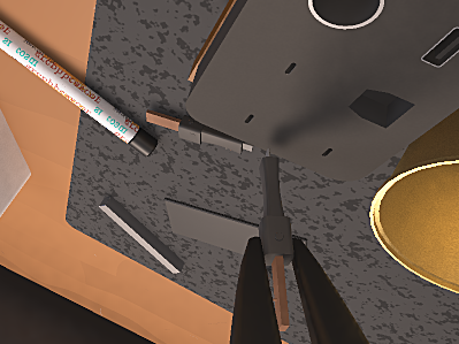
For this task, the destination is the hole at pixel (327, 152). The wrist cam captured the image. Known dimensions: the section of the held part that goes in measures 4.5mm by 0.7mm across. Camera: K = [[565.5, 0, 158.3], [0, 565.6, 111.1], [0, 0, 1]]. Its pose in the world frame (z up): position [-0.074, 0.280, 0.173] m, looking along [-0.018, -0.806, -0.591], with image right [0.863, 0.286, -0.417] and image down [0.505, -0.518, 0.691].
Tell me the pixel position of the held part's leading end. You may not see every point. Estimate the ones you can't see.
[267, 151]

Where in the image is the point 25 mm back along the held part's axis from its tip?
[273, 221]

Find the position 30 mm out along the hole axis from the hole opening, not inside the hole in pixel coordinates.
[316, 234]

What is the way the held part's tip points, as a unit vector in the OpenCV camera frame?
[0.03, -0.83, 0.55]

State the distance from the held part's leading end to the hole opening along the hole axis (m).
0.0029

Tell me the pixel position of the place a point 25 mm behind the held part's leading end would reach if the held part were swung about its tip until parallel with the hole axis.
[254, 216]

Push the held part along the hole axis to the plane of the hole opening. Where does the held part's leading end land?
[269, 144]

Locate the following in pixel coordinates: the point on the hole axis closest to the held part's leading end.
[326, 159]

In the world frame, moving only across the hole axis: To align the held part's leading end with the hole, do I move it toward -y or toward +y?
+y

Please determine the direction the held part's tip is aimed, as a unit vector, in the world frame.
[-0.40, -0.01, -0.91]

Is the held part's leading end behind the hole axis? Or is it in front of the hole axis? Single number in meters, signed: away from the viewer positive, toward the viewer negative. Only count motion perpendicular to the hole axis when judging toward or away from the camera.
0.0008

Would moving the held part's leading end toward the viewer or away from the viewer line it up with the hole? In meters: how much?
0.0008 m toward

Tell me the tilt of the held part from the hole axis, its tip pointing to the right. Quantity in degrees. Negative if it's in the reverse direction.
-13.8

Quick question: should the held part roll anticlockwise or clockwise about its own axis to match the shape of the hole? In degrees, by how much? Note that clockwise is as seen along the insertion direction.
Can't tell exactly from this view: probably between 29.0 degrees clockwise and 5.0 degrees anticlockwise. A closer look or another angle would help.

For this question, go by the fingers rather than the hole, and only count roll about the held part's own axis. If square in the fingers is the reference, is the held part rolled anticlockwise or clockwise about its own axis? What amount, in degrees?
Can't tell exactly from this view: somewhere between 29.0 degrees clockwise and 5.0 degrees anticlockwise. A closer look or another angle would help.

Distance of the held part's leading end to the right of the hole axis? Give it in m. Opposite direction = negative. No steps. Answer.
-0.0188

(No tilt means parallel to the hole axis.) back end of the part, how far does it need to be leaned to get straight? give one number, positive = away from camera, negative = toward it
-5.4°

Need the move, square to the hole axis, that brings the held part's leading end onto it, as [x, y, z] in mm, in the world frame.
[16.8, 8.1, -2.7]
